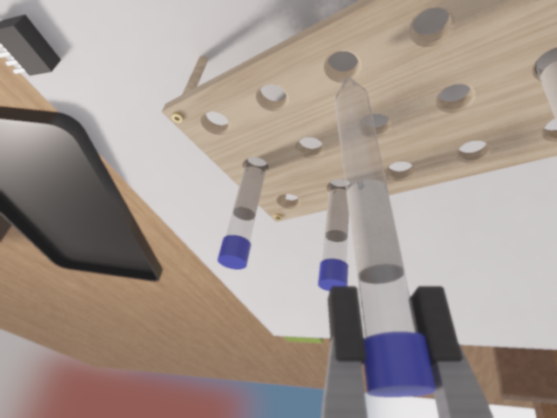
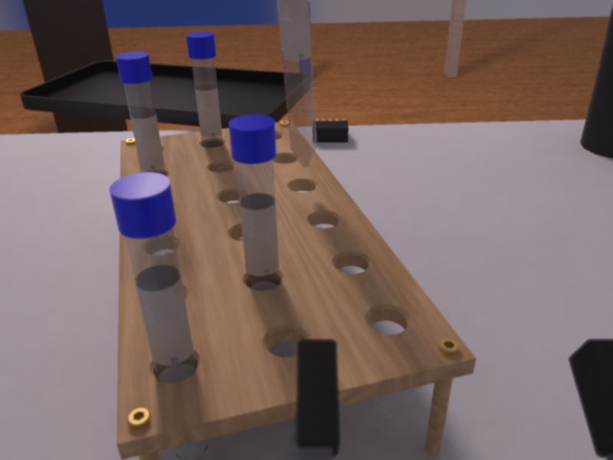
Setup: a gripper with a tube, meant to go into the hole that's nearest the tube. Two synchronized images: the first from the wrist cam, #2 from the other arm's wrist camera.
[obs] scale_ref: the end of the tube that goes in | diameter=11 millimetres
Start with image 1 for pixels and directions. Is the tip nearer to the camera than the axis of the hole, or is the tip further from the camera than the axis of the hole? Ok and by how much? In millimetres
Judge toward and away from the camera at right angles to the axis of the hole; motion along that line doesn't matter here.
2.1 mm nearer
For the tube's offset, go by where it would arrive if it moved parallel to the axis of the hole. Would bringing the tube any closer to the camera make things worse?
Yes
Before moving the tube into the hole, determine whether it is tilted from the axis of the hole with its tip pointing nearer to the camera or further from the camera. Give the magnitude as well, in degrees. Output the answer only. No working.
1° nearer
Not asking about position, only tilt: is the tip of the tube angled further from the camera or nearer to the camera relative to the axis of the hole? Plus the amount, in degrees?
1° nearer
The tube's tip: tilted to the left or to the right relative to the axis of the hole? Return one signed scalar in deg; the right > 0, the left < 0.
-9
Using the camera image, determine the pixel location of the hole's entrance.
(342, 67)
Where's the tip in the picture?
(348, 80)
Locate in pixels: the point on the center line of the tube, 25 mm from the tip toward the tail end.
(356, 130)
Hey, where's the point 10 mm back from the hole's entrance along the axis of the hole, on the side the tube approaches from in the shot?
(341, 83)
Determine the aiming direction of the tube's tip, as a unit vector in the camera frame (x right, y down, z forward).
[0.00, -0.82, 0.57]
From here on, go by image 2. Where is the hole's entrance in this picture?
(302, 185)
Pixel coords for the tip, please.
(305, 165)
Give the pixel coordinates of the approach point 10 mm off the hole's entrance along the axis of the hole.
(302, 164)
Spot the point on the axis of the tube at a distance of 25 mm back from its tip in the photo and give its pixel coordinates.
(301, 113)
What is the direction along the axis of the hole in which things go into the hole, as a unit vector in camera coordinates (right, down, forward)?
[0.02, 0.86, 0.52]
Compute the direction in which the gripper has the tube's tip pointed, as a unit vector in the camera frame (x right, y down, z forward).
[0.06, 0.77, 0.63]
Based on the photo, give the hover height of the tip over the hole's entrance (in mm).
10.8
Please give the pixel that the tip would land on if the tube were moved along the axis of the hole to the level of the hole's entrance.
(305, 188)
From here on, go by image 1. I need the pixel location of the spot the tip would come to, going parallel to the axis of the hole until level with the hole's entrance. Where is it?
(349, 62)
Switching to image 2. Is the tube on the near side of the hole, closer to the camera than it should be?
Yes
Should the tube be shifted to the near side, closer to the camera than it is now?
No
